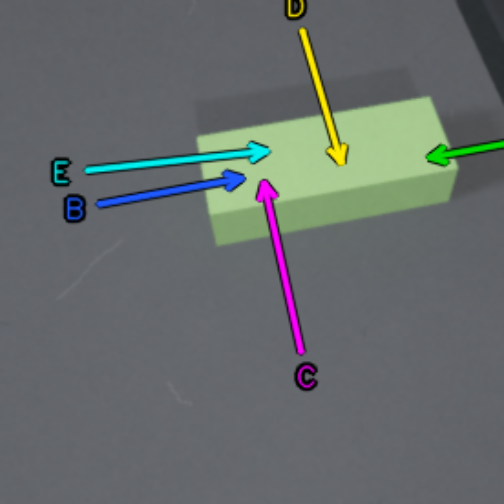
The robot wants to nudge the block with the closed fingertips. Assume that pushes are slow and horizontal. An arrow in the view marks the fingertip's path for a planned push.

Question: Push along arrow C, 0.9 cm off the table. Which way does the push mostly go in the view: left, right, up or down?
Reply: up

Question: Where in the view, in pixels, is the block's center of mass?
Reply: [325, 169]

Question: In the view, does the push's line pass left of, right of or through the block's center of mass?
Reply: Left of it

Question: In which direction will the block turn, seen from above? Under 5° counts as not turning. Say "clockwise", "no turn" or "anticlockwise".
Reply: clockwise
